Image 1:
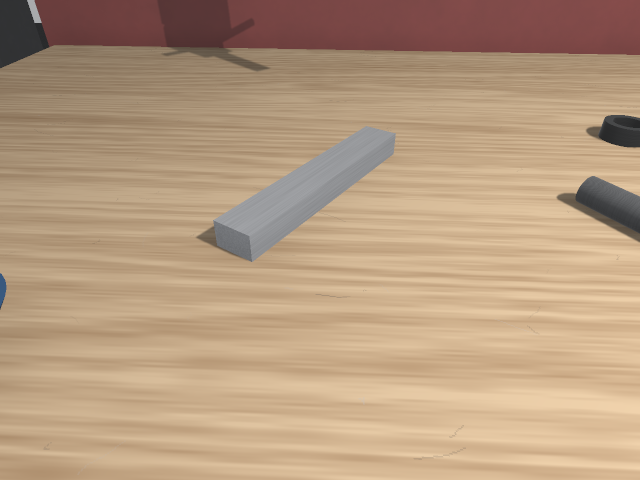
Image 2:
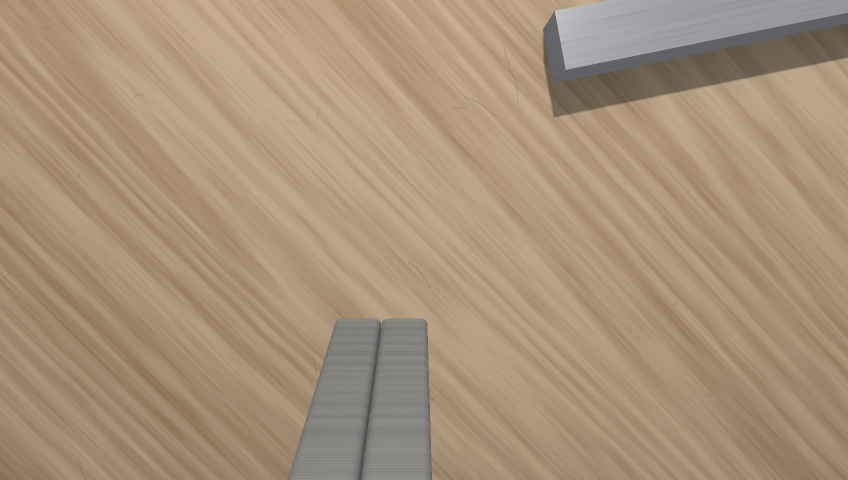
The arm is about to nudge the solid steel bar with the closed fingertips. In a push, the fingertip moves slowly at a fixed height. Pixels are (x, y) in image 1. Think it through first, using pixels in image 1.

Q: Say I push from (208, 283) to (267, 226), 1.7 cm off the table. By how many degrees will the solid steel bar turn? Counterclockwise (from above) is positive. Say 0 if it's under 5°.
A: Center of mass: (320, 180)
The line of the push goes through the center of mass.
That leaves almost no lever to turn it.
Answer: 0
